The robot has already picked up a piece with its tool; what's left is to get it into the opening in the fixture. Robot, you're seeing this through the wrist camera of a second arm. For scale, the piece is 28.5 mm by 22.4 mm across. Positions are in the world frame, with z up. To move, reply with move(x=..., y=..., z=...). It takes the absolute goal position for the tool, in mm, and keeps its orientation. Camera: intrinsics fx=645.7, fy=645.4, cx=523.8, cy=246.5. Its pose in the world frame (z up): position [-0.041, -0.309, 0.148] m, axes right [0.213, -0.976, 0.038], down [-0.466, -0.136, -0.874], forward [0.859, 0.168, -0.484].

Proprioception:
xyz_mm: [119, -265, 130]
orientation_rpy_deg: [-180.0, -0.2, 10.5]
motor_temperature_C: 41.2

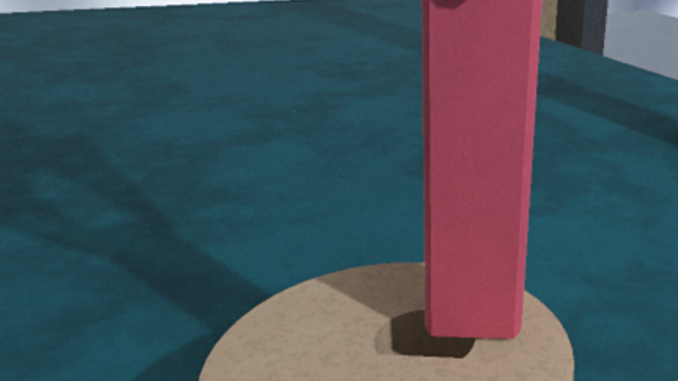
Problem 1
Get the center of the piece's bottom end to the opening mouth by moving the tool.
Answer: move(x=109, y=-253, z=129)
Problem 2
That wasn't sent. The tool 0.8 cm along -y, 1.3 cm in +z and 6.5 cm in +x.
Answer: move(x=184, y=-273, z=143)
